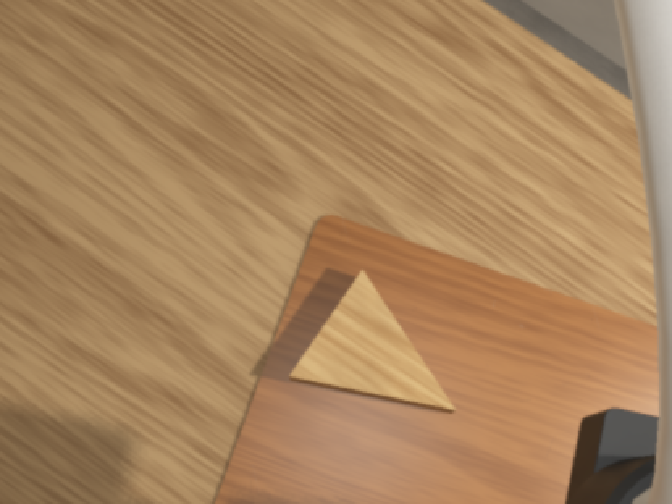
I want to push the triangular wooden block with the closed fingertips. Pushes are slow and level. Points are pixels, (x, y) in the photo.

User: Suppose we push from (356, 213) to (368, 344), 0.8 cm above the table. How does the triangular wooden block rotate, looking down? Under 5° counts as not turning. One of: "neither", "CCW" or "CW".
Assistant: neither
